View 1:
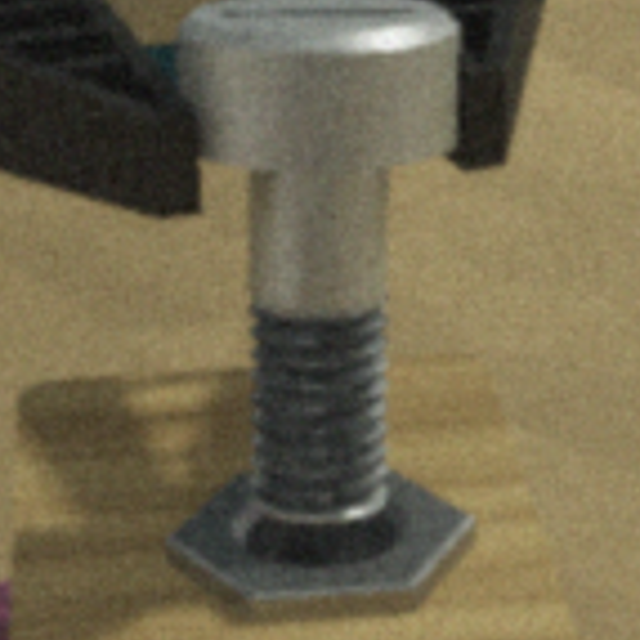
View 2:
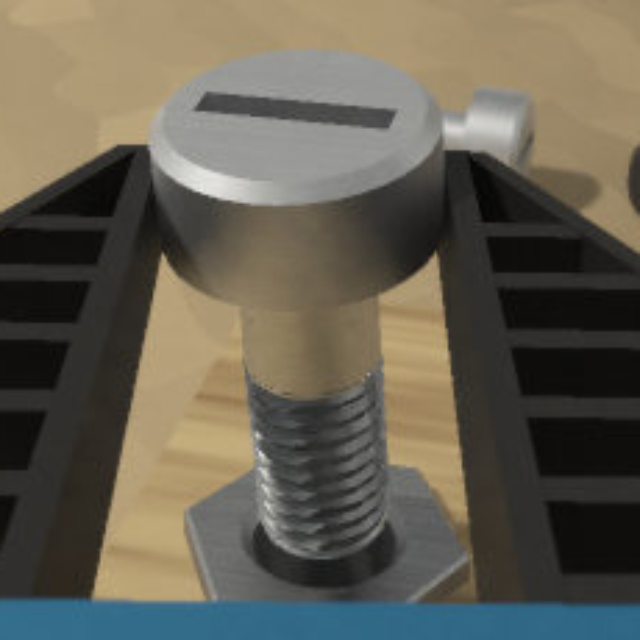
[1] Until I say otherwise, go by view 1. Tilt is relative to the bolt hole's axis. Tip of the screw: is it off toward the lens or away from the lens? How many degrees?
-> Toward the lens, 8°

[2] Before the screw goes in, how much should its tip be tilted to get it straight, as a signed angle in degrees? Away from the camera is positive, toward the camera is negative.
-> +8°

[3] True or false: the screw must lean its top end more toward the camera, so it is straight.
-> True

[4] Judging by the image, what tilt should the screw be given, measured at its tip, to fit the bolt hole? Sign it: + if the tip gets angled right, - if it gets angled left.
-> 2°
